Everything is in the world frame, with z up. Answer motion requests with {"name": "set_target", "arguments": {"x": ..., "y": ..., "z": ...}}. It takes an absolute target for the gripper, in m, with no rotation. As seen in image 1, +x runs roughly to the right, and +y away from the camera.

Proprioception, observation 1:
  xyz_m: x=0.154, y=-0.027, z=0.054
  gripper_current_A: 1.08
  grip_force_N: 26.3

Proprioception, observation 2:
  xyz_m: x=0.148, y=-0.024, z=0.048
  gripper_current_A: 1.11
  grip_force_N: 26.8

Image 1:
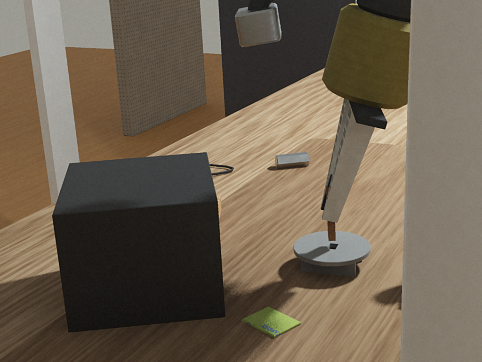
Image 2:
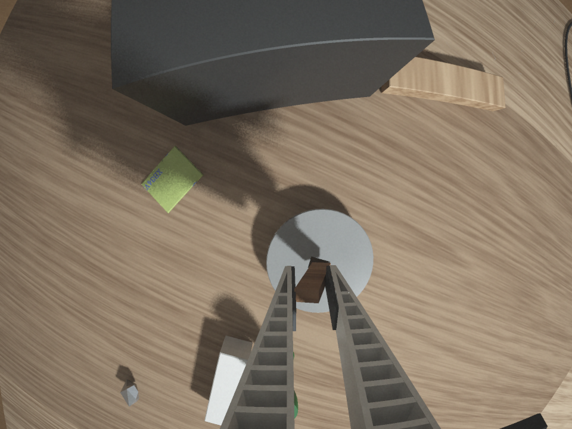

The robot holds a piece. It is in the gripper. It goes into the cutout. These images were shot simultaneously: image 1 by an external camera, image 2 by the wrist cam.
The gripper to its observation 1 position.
{"name": "set_target", "arguments": {"x": 0.154, "y": -0.027, "z": 0.054}}
